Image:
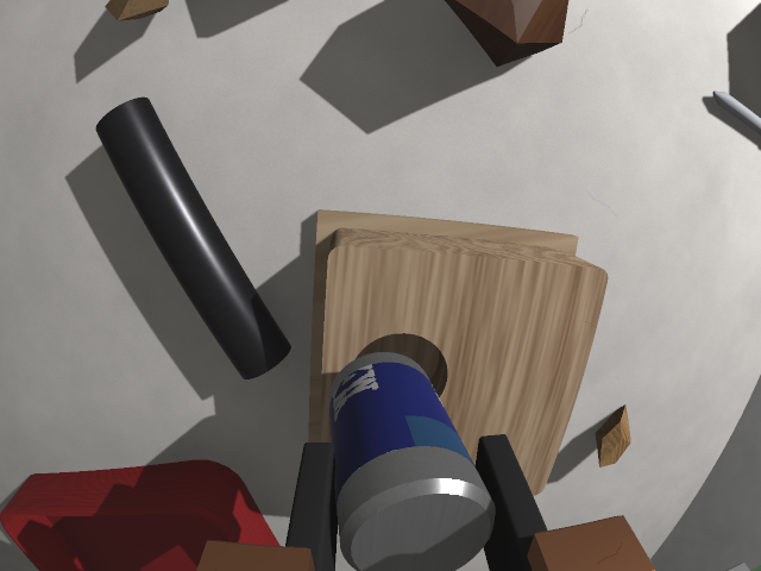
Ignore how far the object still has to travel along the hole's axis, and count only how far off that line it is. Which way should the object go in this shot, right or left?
It should go right.
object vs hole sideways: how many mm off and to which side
7.3 mm, left
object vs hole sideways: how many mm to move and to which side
7.3 mm, right
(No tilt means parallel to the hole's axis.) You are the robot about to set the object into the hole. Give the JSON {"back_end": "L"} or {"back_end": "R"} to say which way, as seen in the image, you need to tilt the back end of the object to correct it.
{"back_end": "L"}
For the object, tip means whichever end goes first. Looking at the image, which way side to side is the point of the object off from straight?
Left
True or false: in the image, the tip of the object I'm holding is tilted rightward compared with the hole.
False
